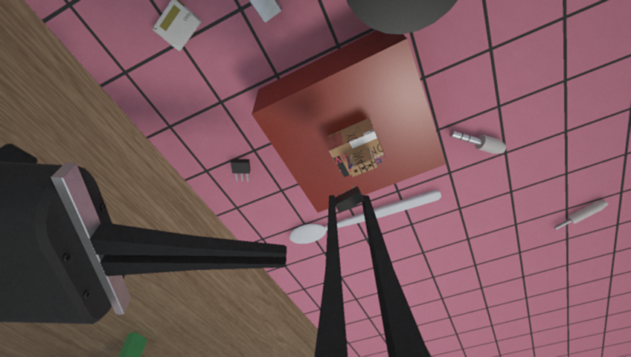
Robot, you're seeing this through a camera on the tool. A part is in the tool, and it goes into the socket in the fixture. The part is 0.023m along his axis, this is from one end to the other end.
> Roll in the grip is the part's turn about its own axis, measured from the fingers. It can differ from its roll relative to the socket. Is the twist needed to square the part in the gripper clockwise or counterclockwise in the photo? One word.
clockwise
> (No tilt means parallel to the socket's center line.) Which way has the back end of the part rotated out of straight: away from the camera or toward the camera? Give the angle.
Toward the camera, 22°
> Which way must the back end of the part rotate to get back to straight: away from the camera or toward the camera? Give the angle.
Away from the camera, 22°
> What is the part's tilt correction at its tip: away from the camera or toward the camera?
The tip needs 22° toward the camera.
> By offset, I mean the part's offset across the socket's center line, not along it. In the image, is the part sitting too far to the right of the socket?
No
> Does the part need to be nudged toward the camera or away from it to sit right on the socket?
Toward it
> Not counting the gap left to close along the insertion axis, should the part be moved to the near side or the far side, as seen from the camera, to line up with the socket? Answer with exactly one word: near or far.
near
